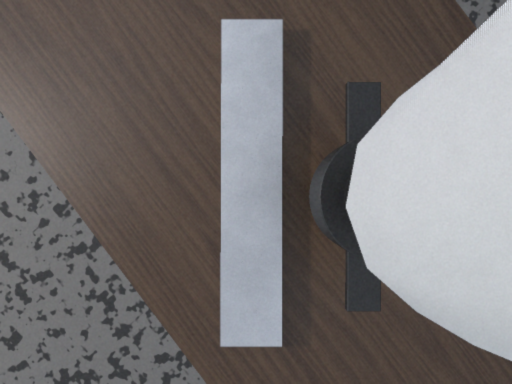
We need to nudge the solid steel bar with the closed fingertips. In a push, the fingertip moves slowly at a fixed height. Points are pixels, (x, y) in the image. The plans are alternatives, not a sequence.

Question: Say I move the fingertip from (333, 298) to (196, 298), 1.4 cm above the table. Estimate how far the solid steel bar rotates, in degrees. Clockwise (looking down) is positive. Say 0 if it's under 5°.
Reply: 28

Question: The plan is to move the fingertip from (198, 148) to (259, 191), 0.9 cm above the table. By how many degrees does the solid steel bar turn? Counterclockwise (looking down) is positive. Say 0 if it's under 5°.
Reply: 0

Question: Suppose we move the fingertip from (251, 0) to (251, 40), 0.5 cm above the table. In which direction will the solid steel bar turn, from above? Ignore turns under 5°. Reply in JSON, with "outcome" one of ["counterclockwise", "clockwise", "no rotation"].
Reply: {"outcome": "no rotation"}

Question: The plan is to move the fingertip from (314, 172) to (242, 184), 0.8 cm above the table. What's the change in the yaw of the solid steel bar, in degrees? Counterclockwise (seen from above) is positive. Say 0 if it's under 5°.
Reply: 0

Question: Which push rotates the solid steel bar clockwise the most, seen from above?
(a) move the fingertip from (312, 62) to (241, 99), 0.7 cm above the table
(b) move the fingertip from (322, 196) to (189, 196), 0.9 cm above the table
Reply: (b)
